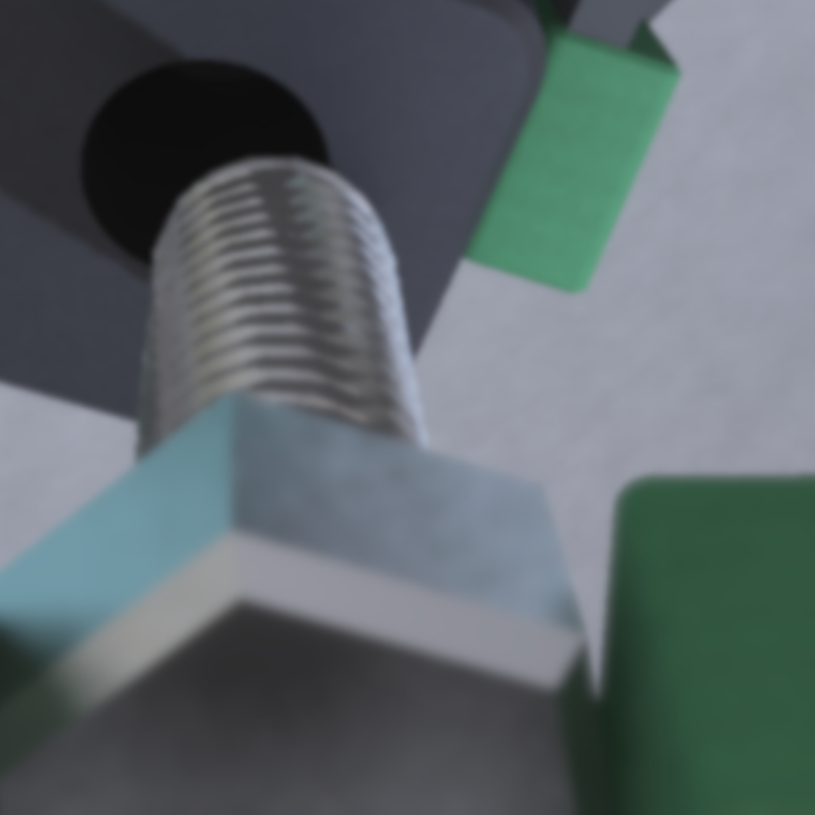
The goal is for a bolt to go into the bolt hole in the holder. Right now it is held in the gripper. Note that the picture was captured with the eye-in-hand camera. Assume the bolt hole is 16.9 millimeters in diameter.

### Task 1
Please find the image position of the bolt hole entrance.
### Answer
(205, 172)
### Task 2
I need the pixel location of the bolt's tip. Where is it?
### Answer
(272, 262)
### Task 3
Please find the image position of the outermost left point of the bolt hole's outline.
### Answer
(79, 166)
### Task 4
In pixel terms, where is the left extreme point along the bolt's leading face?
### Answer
(164, 258)
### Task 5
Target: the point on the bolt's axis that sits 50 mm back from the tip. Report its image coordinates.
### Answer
(295, 754)
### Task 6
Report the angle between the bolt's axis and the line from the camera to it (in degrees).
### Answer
24.4°
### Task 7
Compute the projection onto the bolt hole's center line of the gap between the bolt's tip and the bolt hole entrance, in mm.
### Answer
3.1 mm
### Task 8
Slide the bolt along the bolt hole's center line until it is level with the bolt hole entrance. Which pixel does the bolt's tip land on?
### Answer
(273, 238)
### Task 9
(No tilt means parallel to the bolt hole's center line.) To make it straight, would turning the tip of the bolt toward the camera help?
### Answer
Yes
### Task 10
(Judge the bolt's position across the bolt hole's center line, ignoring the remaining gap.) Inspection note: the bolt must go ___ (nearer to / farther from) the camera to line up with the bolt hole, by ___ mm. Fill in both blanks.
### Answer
Nearer to, 4.9 mm
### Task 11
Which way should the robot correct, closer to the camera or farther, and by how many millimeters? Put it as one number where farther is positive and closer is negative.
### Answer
-4.9 mm
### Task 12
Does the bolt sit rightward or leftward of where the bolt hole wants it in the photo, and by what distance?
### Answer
Rightward, 4.8 mm
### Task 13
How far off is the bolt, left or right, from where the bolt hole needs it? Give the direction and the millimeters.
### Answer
4.8 mm right
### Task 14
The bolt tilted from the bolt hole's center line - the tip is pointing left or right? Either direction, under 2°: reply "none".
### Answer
none
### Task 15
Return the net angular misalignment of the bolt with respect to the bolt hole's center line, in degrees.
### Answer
7.4°
